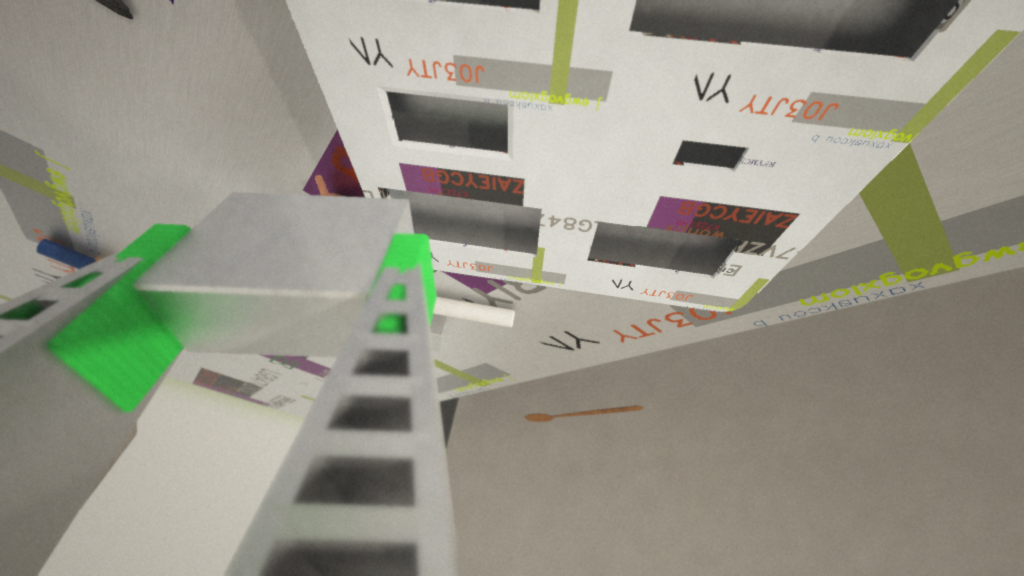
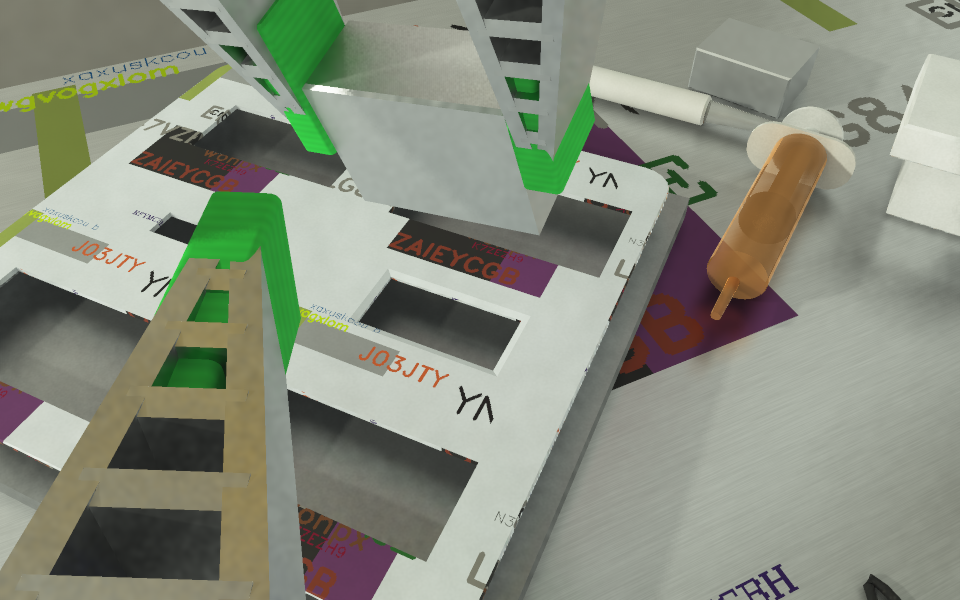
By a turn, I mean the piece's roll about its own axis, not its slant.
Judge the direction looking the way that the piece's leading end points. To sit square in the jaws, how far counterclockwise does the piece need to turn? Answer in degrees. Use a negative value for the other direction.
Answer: 0
